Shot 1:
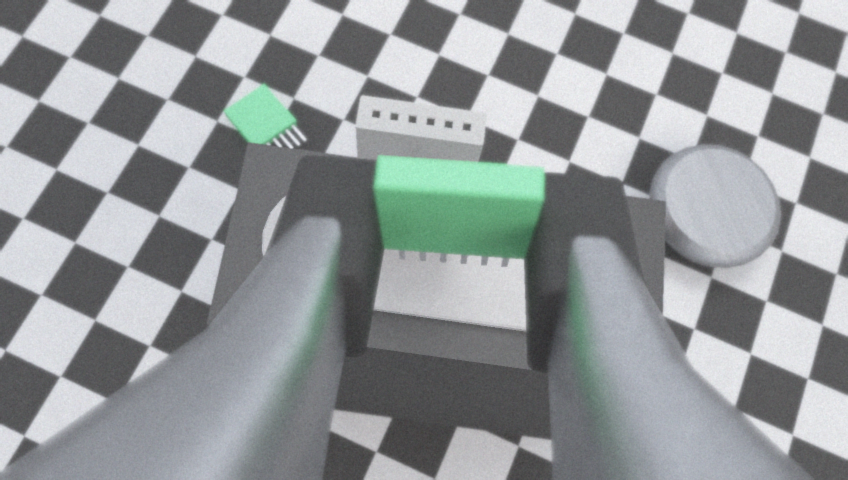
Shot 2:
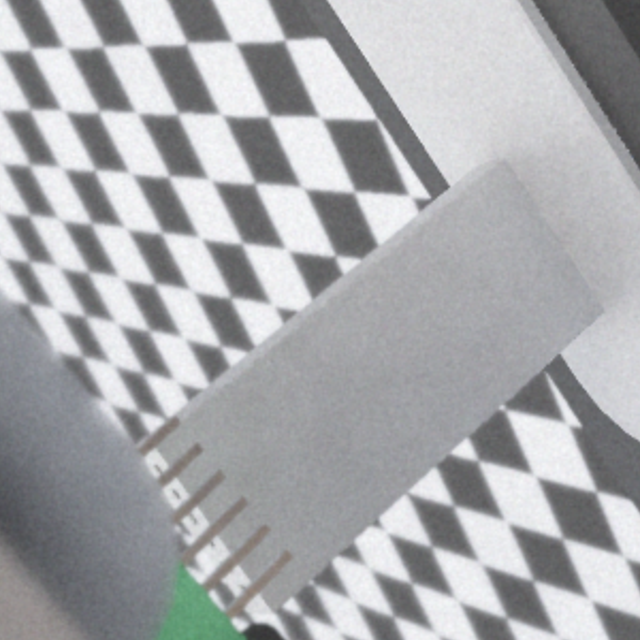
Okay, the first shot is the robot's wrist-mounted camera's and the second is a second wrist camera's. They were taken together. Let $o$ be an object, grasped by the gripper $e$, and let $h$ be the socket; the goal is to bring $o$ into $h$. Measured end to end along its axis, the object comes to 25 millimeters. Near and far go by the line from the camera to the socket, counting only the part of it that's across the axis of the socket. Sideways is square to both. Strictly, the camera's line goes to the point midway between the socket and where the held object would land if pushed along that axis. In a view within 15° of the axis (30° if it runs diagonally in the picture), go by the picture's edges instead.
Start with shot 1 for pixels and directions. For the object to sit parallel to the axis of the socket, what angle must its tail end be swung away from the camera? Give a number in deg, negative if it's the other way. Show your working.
Tip at (453,260)
20 mm back along its center line: (458,195)
If it were straight, that would be at (471,198)
The difference has a component of 0.3 px away from the camera
At about 9.02 px/mm, that's 0.3 / 9.02 = 0.0 mm
Its tail end leans asin(0.0 / 20) = 0° that way
Answer: 0

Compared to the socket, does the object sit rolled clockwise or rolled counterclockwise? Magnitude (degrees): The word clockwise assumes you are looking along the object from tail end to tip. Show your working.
Across its tip, its midline runs from (399,256) to (507,264)
Matched to the socket, that would run from (400,254) to (507,266)
So it's rolled about 3° counterclockwise
Answer: Counterclockwise, 3°

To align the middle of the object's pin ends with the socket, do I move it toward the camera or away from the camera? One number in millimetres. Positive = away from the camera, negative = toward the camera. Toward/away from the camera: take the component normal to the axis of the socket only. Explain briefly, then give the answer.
Shot 1: tip at (453,260), socket at (421,120)
Shot 2: tip at (232,486), socket at (201,531)
Let g be the gap along the axis, d the offset away from shot 1's camera, and s the offset to the right in shot 1
s ≈ 7.4 mm
In shot 1 it looks -16.8 mm out along the axis: 0.48 g + 0.88 d - 0.06 s = -16.8
In shot 2 it looks -3.7 mm out along the axis: 0.94 g + 0.32 d - 0.1 s = -3.7
Solving: g = 3.9 mm, d = -20.7 mm
Answer: 20.7

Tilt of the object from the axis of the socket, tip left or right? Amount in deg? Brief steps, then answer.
Tip at (453,260)
20 mm back along its center line: (458,195)
If it were straight, that would be at (471,198)
The difference has a component of 13.4 px left
At about 9.83 px/mm, that's 13.4 / 9.83 = 1.4 mm
Its tail end leans asin(1.4 / 20) = 4° that way, so its tip points right
Answer: Right, 4°
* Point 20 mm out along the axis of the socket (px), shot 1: (430,36)
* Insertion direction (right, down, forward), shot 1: [-0.06, 0.34, 0.94]
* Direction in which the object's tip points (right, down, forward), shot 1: [0.01, 0.35, 0.94]
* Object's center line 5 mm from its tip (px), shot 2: (184,534)
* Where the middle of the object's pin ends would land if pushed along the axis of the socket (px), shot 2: (269,455)
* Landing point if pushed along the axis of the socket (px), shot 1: (450,269)

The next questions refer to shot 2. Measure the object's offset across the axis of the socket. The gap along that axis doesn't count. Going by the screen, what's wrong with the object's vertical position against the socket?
It's high

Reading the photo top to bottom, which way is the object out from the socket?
Toward the top
